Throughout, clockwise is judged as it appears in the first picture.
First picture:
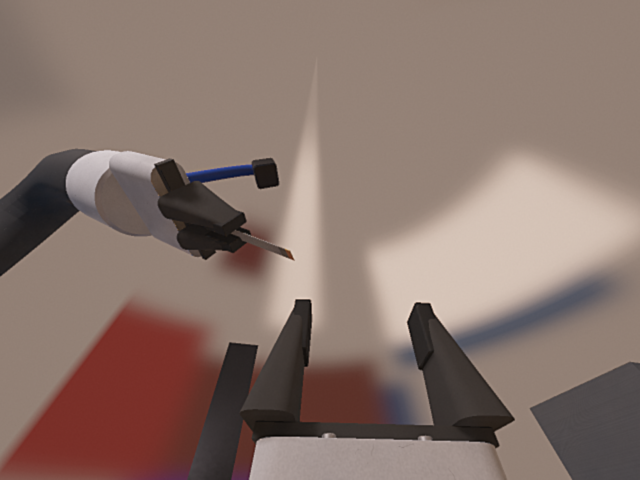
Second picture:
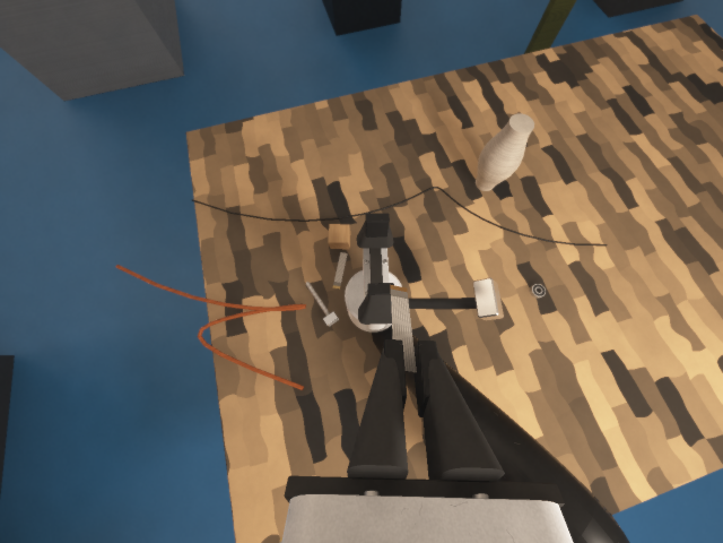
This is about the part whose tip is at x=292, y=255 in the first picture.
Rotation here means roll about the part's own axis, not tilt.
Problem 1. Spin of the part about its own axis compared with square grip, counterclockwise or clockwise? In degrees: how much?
Counterclockwise, 13°
